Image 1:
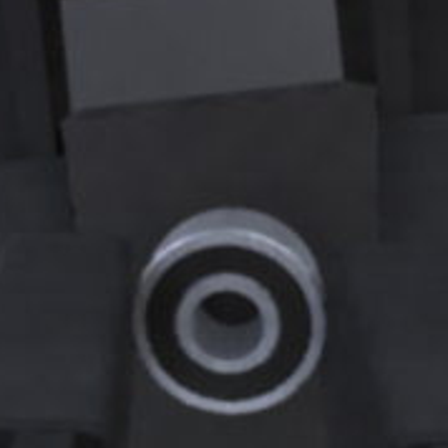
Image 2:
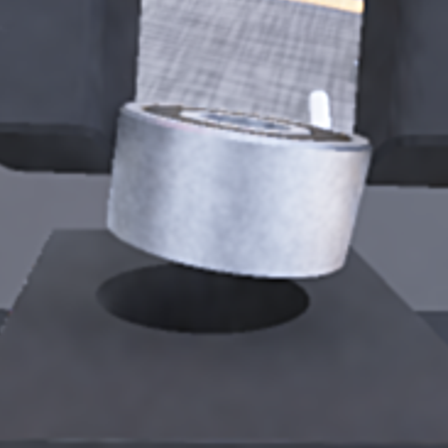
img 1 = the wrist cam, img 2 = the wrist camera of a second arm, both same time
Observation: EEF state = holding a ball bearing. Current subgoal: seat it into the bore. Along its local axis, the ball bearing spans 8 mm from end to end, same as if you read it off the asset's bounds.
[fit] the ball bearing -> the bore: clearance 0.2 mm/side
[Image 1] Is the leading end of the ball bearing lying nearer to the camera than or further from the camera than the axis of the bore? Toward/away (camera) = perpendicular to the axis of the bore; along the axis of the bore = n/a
Nearer
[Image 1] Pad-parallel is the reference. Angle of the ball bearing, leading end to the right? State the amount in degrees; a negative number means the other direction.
7
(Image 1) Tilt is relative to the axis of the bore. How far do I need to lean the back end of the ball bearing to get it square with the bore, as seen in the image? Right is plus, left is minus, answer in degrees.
8°
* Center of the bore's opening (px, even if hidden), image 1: (241, 322)
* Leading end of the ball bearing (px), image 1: (232, 294)
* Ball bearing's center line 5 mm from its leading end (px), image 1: (229, 313)
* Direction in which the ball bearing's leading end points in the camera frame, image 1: [0.14, -0.27, 0.95]
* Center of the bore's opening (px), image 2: (201, 293)
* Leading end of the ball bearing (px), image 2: (224, 236)
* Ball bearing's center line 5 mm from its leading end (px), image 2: (236, 167)
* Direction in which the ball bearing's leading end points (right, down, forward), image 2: [-0.13, 0.92, 0.36]
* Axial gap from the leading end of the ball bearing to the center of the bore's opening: 6.2 mm
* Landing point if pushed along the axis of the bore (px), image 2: (220, 317)
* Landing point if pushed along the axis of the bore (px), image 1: (227, 275)
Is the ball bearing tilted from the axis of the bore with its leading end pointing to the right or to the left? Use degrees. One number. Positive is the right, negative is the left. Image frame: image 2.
-8
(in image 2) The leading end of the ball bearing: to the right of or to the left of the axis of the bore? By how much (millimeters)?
1.6 mm right
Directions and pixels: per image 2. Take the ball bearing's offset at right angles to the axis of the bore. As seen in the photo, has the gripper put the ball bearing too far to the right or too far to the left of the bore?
It has put it too far to the right.
